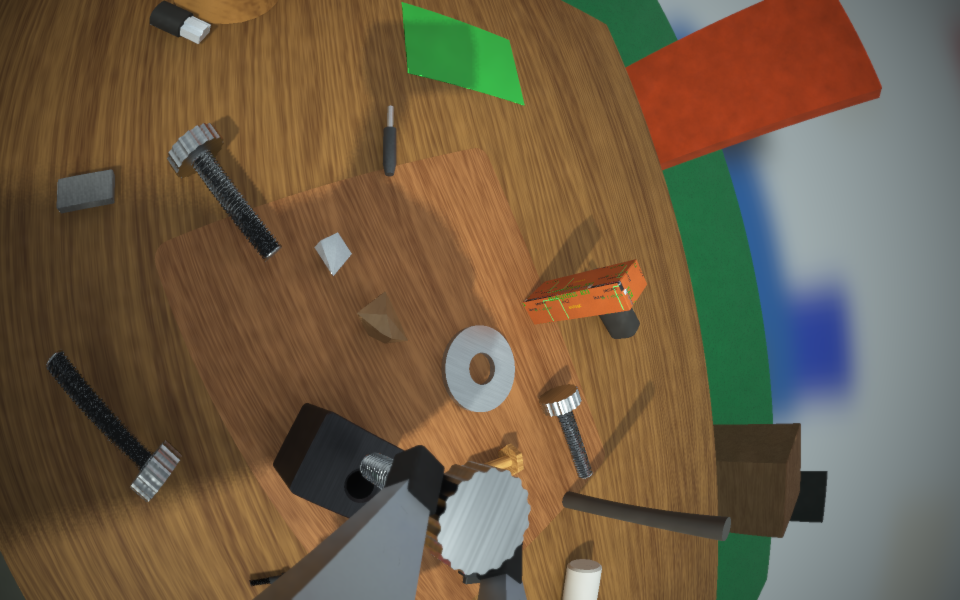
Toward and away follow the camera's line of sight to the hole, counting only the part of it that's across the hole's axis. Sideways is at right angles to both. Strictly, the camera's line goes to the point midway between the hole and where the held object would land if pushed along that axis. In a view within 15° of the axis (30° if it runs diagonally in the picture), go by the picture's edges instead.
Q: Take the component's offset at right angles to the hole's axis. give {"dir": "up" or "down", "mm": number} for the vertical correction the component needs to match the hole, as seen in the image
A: {"dir": "down", "mm": 9}
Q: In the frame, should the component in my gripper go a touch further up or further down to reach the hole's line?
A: down
